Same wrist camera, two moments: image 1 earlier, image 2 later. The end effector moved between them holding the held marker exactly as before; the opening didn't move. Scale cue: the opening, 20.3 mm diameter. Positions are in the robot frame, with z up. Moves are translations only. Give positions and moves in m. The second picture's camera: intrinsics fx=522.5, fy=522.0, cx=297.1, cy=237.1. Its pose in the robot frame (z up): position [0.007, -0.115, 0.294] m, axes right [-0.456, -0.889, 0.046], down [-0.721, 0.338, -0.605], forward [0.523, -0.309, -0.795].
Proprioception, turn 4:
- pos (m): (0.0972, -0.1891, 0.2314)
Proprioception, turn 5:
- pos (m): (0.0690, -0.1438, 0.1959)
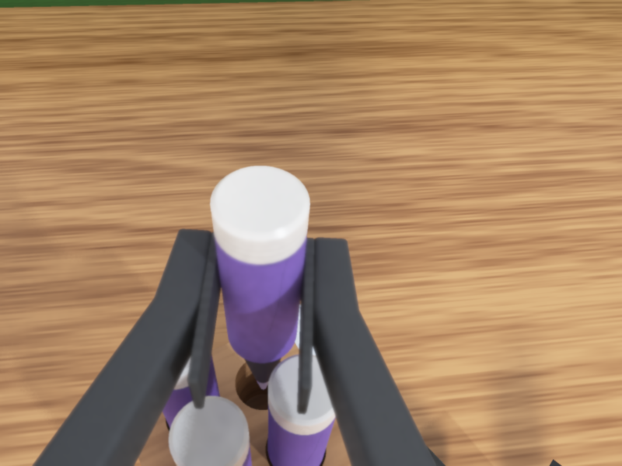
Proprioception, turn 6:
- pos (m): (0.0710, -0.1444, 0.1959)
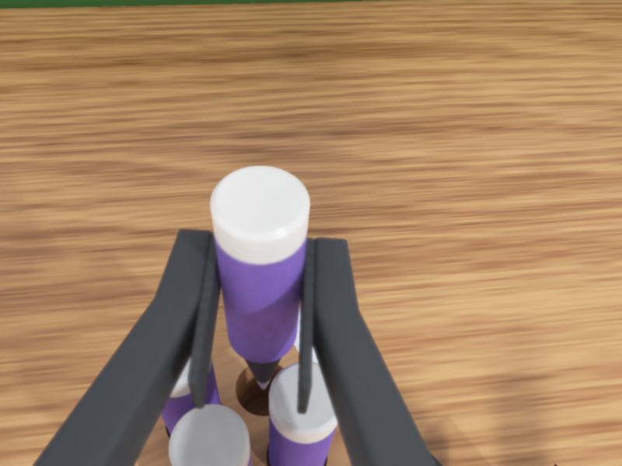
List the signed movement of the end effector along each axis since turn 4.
(-0.0262, 0.0447, -0.0355)

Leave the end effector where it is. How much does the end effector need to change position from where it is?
(0.0000, 0.0000, 0.0000)

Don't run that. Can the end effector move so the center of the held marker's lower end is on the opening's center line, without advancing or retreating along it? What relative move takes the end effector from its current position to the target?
(0.0046, -0.0023, 0.0000)
